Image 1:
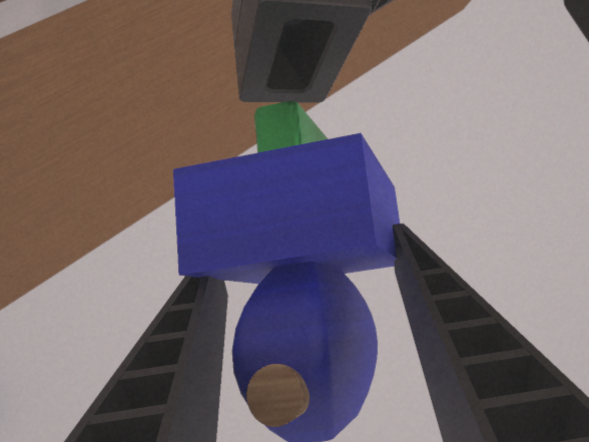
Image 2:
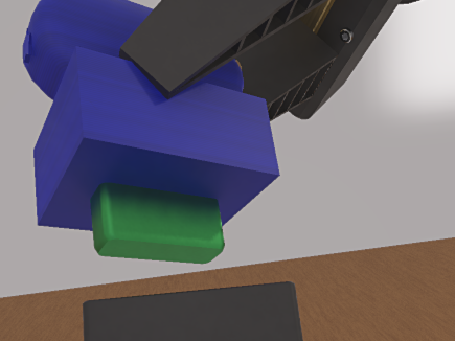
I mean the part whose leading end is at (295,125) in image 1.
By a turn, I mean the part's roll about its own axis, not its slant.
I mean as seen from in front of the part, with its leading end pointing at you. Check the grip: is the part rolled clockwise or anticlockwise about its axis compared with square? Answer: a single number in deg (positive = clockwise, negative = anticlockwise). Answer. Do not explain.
15
